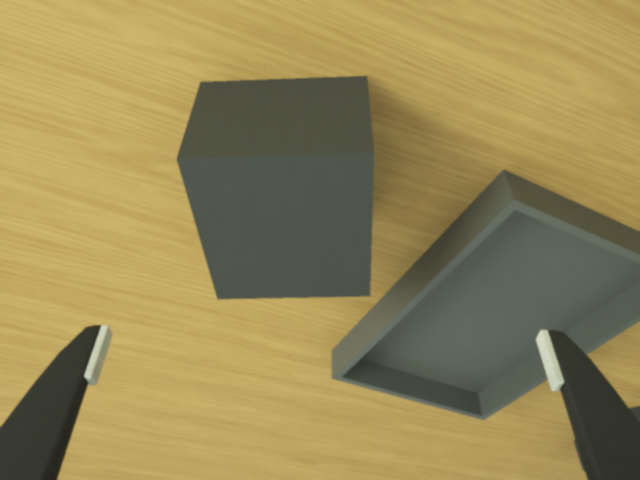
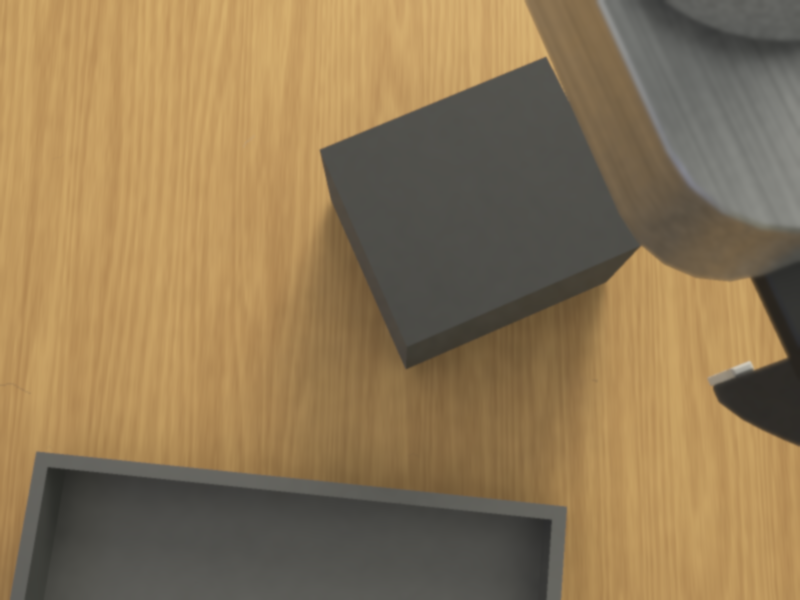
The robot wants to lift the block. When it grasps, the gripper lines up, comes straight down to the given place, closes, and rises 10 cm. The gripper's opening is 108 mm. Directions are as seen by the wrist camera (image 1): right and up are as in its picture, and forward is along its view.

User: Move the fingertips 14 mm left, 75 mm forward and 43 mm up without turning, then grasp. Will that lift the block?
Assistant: Yes.
